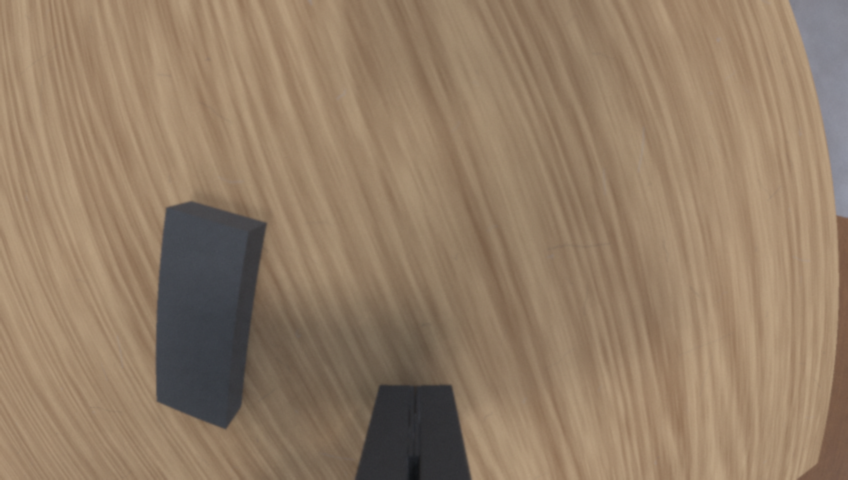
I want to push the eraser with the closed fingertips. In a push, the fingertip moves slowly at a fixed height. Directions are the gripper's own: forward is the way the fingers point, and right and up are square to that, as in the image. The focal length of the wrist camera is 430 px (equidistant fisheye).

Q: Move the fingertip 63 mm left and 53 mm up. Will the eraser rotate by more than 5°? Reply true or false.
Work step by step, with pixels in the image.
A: The push goes from (416, 417) to (180, 231).
In the image, it goes mostly left.
The center of mass is at (203, 319).
The push's line passes above the center of mass.
Pushing left, above the center of mass, turns it counterclockwise.
Answer: true

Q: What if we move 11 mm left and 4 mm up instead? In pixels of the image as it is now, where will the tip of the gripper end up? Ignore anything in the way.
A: (375, 406)
